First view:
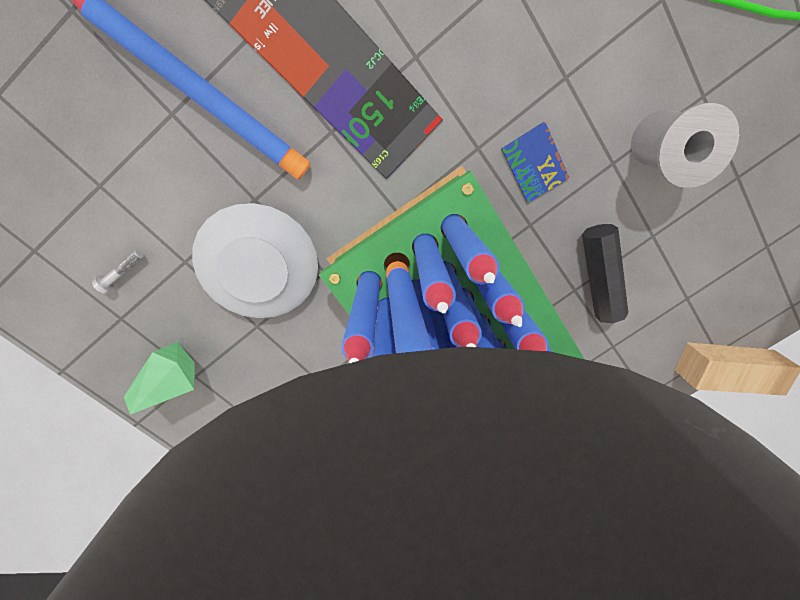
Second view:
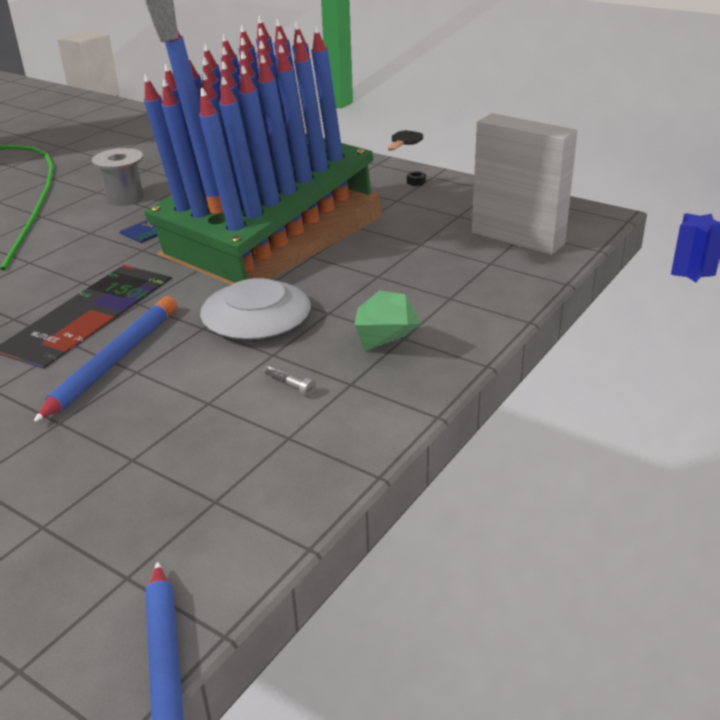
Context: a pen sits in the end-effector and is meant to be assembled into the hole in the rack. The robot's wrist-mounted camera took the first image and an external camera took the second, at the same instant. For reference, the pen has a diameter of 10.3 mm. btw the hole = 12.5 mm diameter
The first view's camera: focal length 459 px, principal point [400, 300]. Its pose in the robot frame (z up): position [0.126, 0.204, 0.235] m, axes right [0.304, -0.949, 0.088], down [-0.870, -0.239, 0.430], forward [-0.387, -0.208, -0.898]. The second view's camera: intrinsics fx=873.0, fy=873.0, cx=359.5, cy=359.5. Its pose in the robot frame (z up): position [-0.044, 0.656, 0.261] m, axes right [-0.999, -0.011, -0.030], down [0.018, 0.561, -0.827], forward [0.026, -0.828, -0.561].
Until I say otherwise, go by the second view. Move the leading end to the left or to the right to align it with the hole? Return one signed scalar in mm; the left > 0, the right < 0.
2
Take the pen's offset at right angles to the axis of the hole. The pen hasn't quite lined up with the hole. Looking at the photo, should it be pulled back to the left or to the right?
It should be pulled back to the left.
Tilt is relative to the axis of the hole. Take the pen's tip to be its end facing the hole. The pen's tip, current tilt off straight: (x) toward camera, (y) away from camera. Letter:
x
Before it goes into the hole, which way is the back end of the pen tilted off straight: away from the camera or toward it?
The back end is tilted 3.0° away from the camera.
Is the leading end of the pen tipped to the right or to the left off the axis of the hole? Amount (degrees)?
right, 0.2°
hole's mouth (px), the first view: [396, 265]
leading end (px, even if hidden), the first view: [397, 271]
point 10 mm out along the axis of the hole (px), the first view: [397, 270]
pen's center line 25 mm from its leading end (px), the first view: [400, 288]
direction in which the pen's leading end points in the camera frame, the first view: [-0.06, -0.32, 0.95]
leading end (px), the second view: [218, 210]
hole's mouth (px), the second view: [217, 219]
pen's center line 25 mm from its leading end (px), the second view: [209, 173]
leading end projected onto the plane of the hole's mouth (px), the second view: [220, 218]
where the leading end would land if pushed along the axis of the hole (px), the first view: [397, 269]
